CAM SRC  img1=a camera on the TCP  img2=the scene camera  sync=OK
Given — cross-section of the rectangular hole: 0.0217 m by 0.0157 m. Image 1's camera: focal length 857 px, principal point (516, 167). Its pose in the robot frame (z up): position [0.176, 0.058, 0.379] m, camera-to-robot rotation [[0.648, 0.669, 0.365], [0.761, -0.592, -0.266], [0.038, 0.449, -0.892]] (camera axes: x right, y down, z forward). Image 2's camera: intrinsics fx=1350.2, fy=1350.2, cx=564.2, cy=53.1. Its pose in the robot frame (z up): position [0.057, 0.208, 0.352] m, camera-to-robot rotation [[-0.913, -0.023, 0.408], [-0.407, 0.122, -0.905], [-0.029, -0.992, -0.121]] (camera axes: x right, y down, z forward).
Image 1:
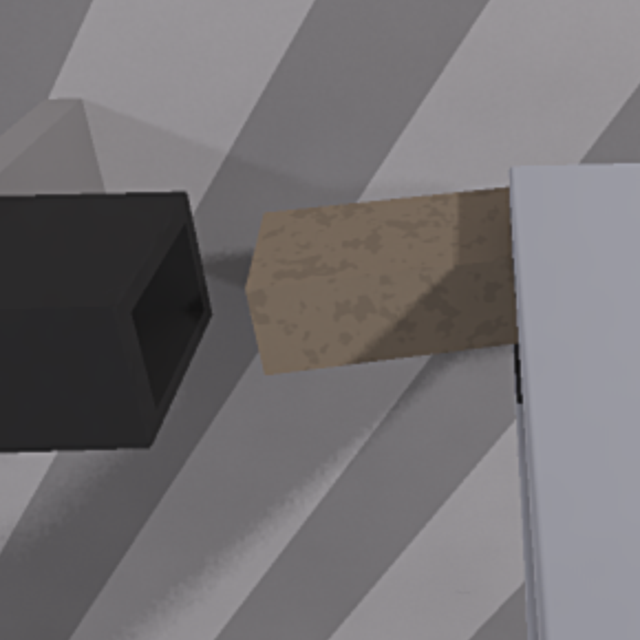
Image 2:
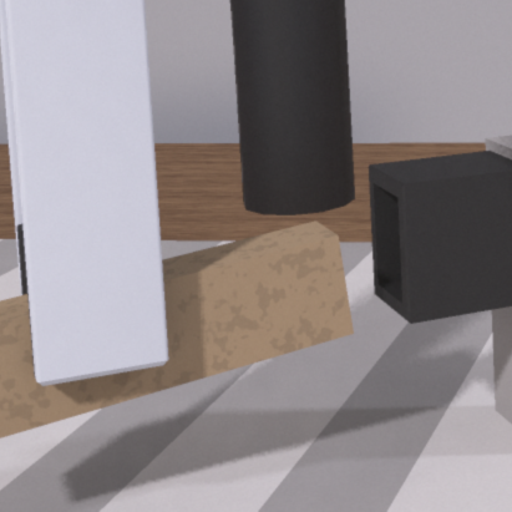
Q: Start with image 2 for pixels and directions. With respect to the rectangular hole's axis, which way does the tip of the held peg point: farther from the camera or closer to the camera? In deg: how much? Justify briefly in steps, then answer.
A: If it were straight, the held peg would be seen about 75° from end-on
It's seen about 75° from end-on
Its tail end leans 75 - 75 = 0°
Final answer: 0°
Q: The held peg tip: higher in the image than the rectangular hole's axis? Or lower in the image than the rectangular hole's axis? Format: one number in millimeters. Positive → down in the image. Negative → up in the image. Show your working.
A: Tip at (334, 276), rectangular hole at (387, 242)
Gap along the axis ≈ 11.1 mm
Pushed straight in, it lands at (387, 268)
Its miss has a component of 25.7 px down in the image
Scale that way ≈ 4.94 px/mm
Offset = 25.7 / 4.94 = 5.2 mm
Final answer: 5.2
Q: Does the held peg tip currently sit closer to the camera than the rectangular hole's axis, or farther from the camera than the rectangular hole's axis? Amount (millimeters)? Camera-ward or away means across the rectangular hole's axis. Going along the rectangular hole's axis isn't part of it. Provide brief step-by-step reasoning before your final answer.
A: Image 2: tip at (334, 276), rectangular hole at (387, 242)
Image 1: tip at (264, 290), rectangular hole at (171, 311)
Let g be the gap along the axis, d the offset away from image 2's camera, and s the offset downward in image 2
s ≈ 5.2 mm
In image 2 it looks 11.3 mm out along the axis: 0.95 g + 0.3 d = 11.3
In image 1 it looks -2.6 mm across the axis (down is positive): 0.62 d - 0.78 s = -2.6
Solving: g = 11.2 mm, d = 2.3 mm
Final answer: farther, 2.3 mm
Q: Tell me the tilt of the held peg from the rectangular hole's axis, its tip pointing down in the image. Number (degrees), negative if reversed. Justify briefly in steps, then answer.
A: Tip at (334, 276)
50 mm back along its center line: (76, 347)
If it were straight, that would be at (71, 316)
The difference has a component of 30.6 px down in the image
At about 5.48 px/mm, that's 30.6 / 5.48 = 5.6 mm
Its tail end leans asin(5.6 / 50) = 6° that way, so its tip points up in the image
Final answer: -6
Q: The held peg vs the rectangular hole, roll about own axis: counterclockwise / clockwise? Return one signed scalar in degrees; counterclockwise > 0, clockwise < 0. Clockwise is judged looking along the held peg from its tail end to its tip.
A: 0
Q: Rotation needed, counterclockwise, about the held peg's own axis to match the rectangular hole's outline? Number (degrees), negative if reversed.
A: 0
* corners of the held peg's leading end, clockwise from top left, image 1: (263, 212), (279, 291), (264, 375), (245, 289)
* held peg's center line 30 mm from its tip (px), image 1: (472, 266)
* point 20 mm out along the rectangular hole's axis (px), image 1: (319, 307)
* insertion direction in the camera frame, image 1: [-1.00, 0.02, -0.03]
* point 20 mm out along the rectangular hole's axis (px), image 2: (290, 256)
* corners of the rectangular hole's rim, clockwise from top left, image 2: (373, 182), (397, 197), (402, 303), (378, 284)
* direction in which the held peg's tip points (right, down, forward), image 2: [0.87, -0.19, 0.45]
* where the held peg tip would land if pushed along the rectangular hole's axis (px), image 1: (185, 292)
